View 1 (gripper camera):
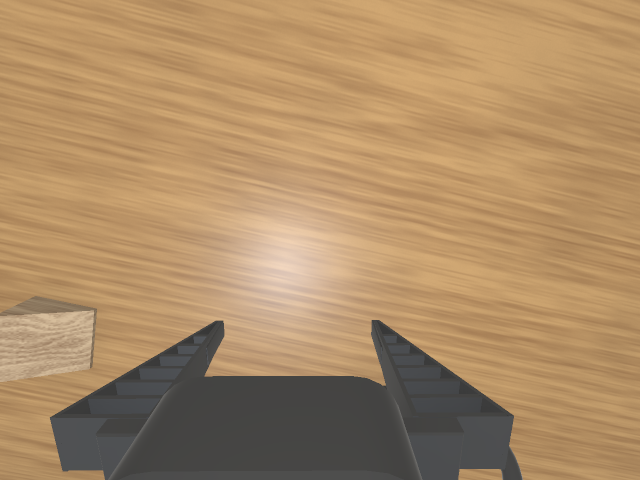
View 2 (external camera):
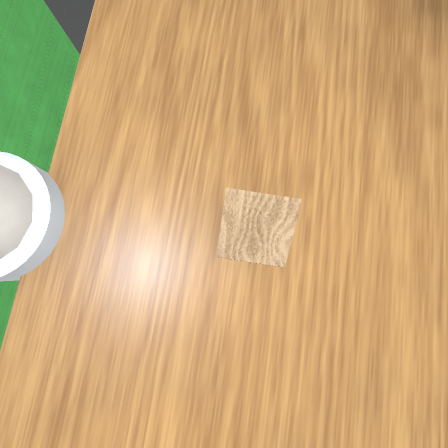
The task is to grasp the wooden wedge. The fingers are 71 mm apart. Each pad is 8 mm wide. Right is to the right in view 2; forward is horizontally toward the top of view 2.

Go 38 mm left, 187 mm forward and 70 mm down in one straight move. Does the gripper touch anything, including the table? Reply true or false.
true
